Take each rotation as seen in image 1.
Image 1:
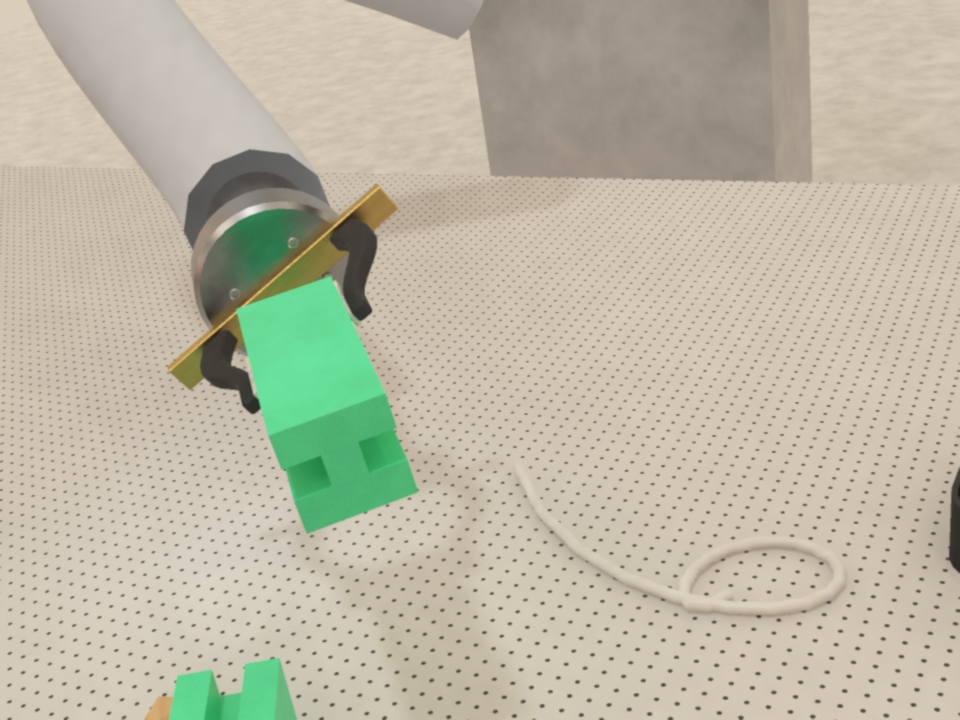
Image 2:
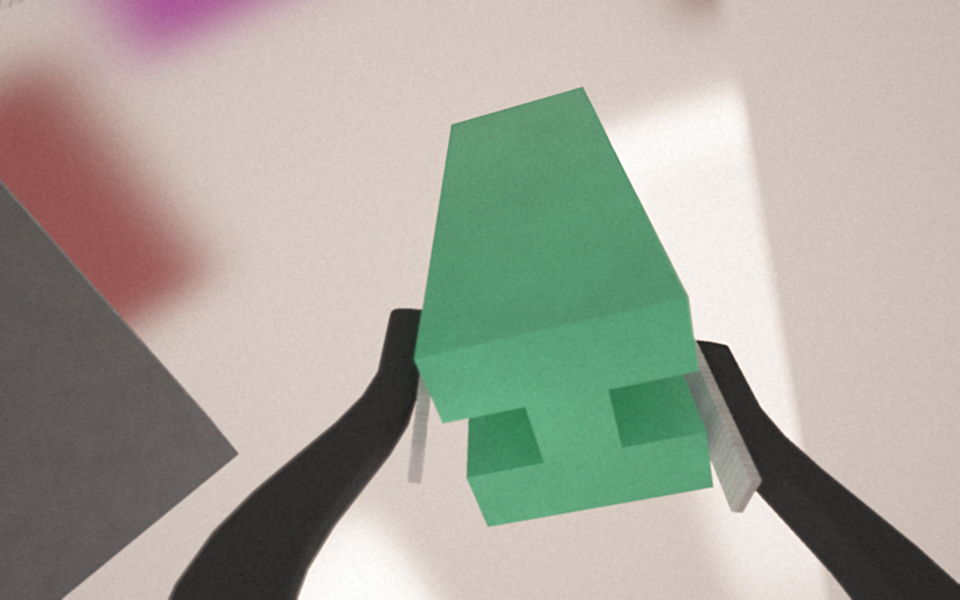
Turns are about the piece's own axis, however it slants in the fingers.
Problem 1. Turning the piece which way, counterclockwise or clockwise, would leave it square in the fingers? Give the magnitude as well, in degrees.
counterclockwise, 24 deg

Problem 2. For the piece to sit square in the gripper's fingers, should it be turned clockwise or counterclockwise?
counterclockwise
